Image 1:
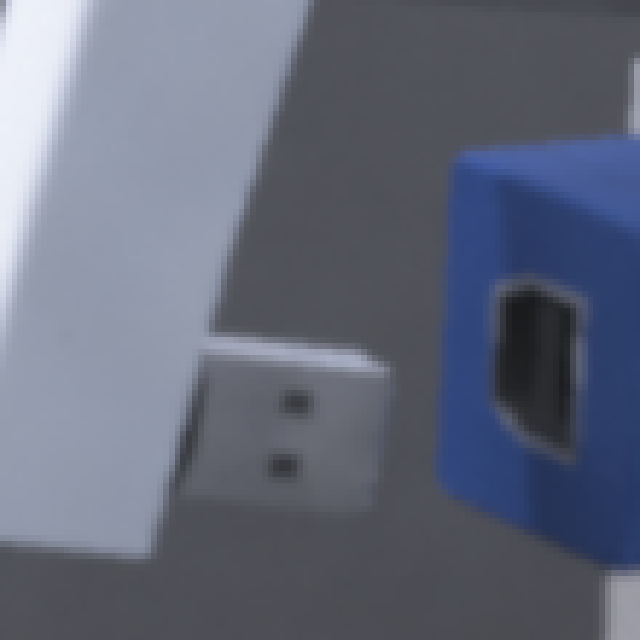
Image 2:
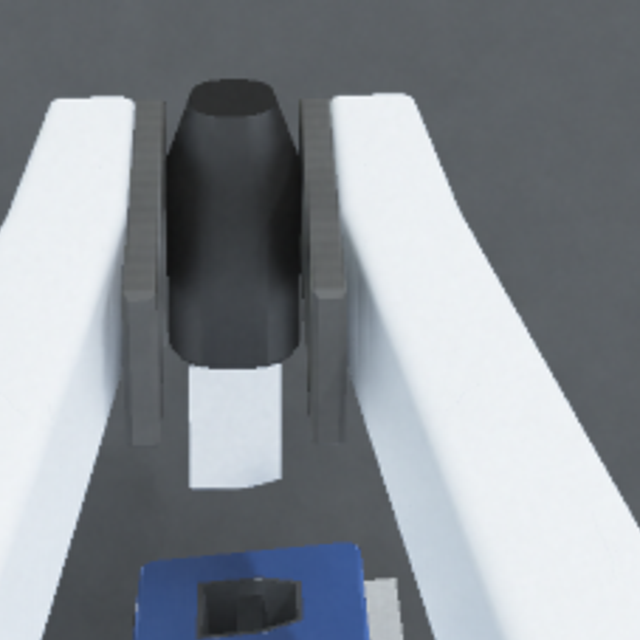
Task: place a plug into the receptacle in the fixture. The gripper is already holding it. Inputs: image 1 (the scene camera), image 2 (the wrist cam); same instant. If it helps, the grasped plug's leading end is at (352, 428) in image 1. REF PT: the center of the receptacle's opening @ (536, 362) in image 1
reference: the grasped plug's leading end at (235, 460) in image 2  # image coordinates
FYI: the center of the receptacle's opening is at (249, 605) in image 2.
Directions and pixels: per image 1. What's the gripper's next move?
Swing the plug's rear end 12° down in the image and 2° towards the camera, pivoting on its tip. Move the plug 2.3 mm up in the image and 0.9 mm towards the camera. Then slide it straight in.
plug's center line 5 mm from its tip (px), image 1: (271, 418)
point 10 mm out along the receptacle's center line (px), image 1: (382, 381)
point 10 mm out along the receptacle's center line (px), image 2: (236, 494)
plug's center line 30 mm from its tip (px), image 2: (232, 137)
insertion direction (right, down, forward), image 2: [0.11, 0.97, 0.21]
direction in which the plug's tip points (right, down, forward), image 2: [0.01, 0.92, 0.39]
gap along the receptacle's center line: 11.7 mm
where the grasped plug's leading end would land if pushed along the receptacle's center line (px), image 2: (251, 590)
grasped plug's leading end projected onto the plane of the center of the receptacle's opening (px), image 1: (532, 406)

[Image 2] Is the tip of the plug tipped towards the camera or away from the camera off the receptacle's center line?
away
